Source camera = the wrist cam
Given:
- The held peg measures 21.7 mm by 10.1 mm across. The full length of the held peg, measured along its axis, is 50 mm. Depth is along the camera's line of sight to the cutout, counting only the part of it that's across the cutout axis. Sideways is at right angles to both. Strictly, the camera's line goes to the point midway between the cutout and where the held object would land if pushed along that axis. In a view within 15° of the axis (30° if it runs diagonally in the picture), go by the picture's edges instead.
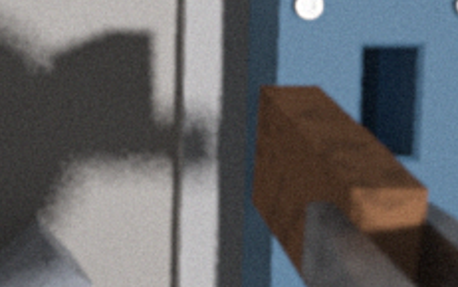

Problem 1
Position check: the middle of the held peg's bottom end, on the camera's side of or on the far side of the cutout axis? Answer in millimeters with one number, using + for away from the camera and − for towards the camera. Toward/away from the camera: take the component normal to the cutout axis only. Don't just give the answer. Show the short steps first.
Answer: Tip at (282, 142), cutout at (389, 102)
Gap along the axis ≈ 33.4 mm
Pushed straight in, it lands at (237, 110)
Its miss has a component of 129.0 px towards the camera
Scale that way ≈ 4.77 px/mm
Offset = 129.0 / 4.77 = 27.0 mm
Answer: -27.0
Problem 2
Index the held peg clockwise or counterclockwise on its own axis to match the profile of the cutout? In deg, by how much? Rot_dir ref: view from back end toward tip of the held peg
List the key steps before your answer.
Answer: Across its tip, its midline runs from (260, 142) to (304, 142)
Matched to the cutout, that would run from (260, 142) to (304, 142)
So it's rolled about 0°
Answer: 0°
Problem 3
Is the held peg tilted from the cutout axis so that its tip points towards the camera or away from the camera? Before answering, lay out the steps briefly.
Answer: Tip at (282, 142)
20 mm back along its center line: (317, 184)
If it were straight, that would be at (318, 166)
The difference has a component of 8.4 px away from the camera
At about 6.17 px/mm, that's 8.4 / 6.17 = 1.4 mm
Its back end leans asin(1.4 / 20) = 4° that way, so its tip points towards the camera
Answer: towards
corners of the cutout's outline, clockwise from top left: (364, 47), (420, 47), (415, 157), (359, 157)
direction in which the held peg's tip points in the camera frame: [0.00, -0.26, 0.97]
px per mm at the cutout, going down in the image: 4.9
